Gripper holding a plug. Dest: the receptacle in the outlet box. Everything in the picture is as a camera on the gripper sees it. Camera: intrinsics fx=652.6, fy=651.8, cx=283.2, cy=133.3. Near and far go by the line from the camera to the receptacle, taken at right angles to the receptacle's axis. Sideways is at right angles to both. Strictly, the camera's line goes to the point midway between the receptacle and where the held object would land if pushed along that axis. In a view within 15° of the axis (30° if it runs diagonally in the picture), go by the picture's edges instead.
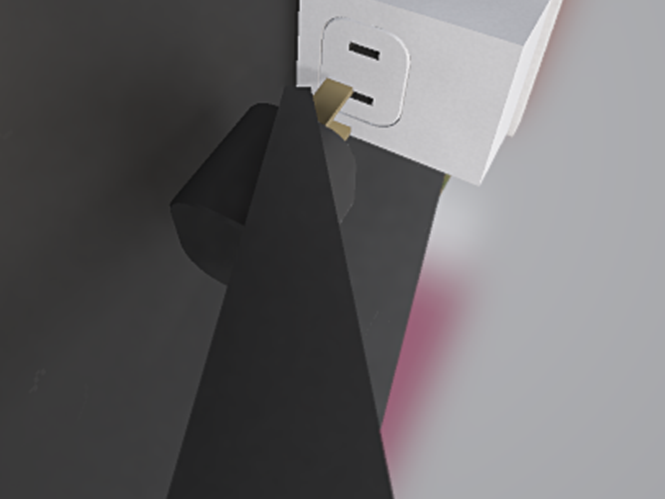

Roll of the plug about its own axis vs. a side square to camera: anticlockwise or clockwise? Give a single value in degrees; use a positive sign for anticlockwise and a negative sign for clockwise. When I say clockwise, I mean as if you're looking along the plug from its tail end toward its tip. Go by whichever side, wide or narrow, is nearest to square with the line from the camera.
23
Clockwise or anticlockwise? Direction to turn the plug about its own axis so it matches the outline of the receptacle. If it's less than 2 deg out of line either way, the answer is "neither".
neither
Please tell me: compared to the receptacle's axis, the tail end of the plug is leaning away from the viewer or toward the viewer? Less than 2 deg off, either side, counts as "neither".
away
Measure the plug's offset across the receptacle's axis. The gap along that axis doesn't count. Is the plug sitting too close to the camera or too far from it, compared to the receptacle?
Too far
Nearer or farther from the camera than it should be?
farther
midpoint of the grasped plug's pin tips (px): [340, 104]
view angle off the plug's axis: 52 deg
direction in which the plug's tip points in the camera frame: [0.52, -0.67, 0.54]
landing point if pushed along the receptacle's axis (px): [353, 88]
